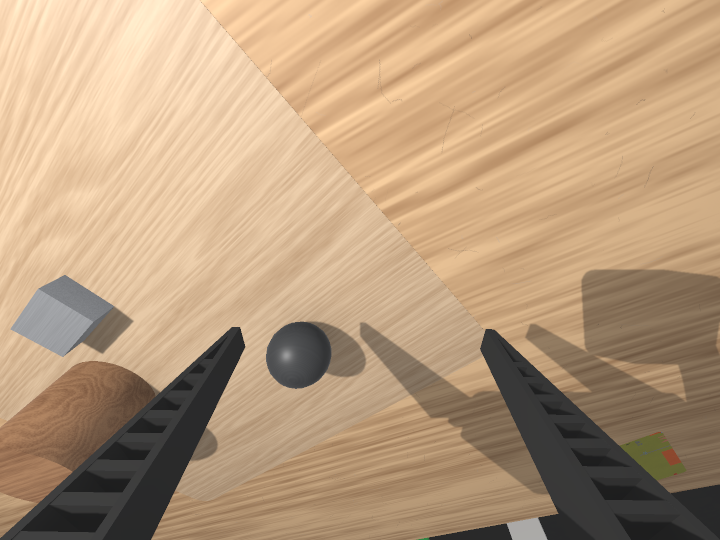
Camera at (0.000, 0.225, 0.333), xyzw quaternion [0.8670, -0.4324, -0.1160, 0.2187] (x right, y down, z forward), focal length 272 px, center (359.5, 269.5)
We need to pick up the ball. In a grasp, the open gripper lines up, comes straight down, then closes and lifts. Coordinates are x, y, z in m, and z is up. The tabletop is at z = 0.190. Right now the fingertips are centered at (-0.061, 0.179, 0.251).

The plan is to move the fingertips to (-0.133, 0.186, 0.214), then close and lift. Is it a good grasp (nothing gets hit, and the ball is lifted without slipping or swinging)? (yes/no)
yes

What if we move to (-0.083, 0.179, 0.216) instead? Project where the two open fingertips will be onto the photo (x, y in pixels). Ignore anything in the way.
(250, 316) and (426, 318)

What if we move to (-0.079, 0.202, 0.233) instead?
(196, 310) and (404, 312)

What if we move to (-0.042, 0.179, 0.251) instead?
(265, 305) and (524, 308)

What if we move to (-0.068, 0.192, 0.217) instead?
(238, 287) and (428, 288)

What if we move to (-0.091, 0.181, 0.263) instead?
(195, 400) and (433, 402)

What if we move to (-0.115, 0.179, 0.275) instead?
(160, 461) and (401, 464)

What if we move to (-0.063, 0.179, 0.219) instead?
(265, 295) and (455, 296)
